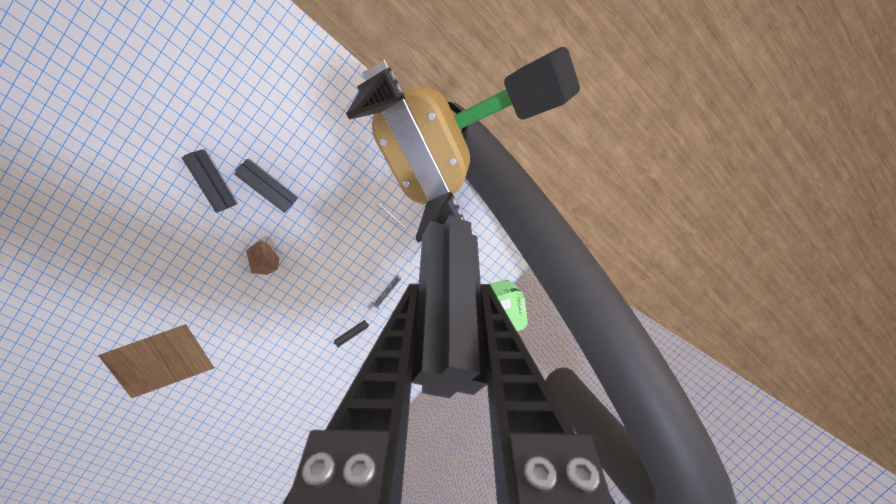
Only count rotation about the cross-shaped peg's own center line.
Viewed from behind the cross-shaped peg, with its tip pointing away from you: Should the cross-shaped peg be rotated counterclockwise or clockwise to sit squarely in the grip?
counterclockwise

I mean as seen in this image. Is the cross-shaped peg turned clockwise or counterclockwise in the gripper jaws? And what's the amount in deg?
24° clockwise

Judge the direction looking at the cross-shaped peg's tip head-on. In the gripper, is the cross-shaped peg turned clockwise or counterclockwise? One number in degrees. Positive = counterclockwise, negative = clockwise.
24
